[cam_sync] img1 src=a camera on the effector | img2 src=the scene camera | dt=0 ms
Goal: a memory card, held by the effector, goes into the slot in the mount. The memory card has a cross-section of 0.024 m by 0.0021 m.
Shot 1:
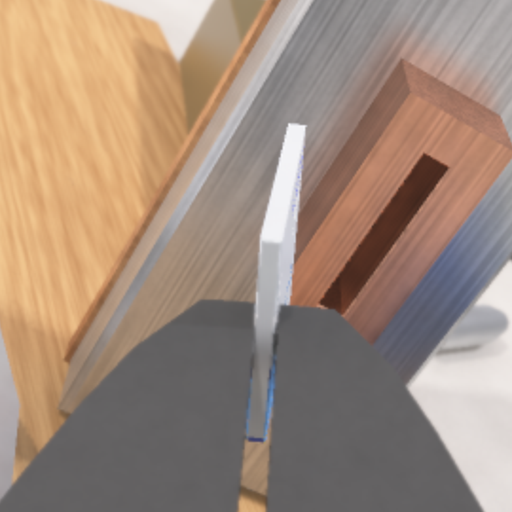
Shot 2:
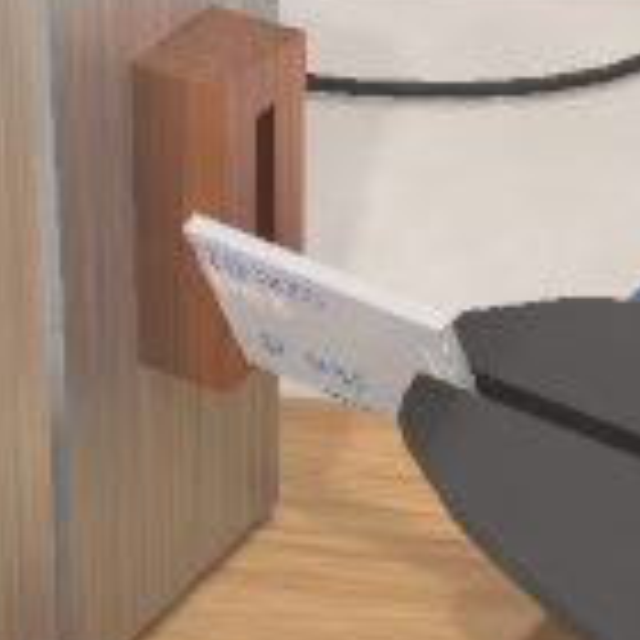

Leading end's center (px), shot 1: (289, 213)
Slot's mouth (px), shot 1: (381, 239)
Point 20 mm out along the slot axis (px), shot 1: (394, 324)
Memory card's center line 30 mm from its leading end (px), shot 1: (264, 336)
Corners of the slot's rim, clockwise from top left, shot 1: (424, 154), (449, 168), (342, 316), (318, 304)
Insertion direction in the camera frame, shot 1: [-0.03, -0.52, 0.85]
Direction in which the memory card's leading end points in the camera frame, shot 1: [0.05, -0.47, 0.88]
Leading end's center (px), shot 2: (220, 288)
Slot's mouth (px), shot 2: (266, 215)
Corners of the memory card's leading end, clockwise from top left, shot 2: (193, 212), (257, 345), (246, 360), (181, 227)
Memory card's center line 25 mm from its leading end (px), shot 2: (414, 368)
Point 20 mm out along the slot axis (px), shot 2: (427, 266)
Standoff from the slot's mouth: 2 mm
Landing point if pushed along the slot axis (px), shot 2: (201, 282)
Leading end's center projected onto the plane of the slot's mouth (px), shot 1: (289, 204)
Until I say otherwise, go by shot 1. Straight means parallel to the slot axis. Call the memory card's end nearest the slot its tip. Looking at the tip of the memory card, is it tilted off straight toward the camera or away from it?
Away
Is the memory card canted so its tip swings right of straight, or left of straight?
Right
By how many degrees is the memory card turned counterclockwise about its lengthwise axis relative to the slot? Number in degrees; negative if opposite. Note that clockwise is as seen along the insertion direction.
26
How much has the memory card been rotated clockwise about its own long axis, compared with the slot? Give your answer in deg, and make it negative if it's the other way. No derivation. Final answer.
-26
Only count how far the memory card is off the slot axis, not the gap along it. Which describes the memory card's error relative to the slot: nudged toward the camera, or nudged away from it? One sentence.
It's nudged toward the camera.
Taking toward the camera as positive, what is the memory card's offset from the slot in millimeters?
6 mm
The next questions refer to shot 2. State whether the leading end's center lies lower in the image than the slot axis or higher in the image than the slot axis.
Lower
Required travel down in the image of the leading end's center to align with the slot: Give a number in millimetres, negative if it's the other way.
-9
